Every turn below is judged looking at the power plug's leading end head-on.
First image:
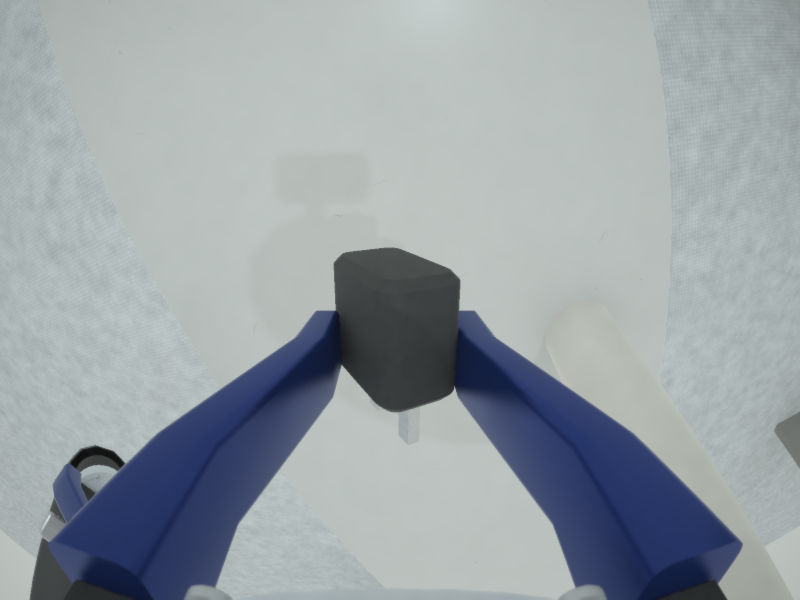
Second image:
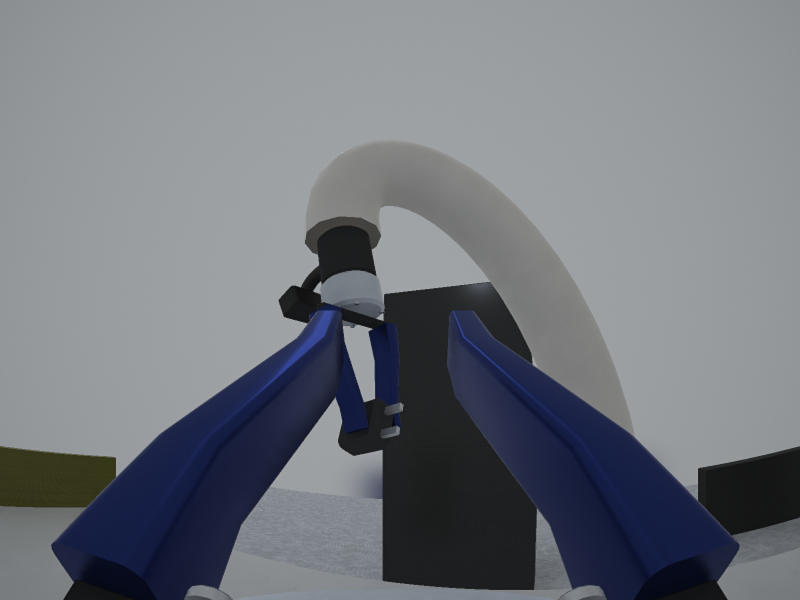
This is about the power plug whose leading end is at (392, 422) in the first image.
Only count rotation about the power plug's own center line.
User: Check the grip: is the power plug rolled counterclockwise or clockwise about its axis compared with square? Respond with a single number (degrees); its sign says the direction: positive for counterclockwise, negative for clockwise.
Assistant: -28

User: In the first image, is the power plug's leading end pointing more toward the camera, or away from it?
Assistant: away

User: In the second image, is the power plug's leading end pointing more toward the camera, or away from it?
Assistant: toward

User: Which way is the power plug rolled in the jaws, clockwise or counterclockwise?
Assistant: clockwise
